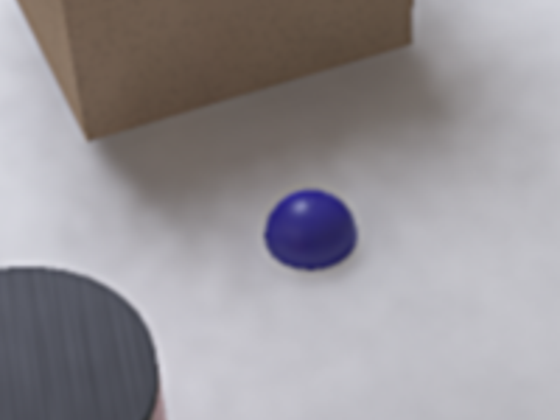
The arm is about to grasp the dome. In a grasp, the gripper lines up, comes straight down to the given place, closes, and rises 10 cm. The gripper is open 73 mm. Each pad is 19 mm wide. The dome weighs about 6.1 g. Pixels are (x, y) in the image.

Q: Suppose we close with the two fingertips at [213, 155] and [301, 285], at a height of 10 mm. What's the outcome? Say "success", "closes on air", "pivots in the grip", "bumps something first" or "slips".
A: slips
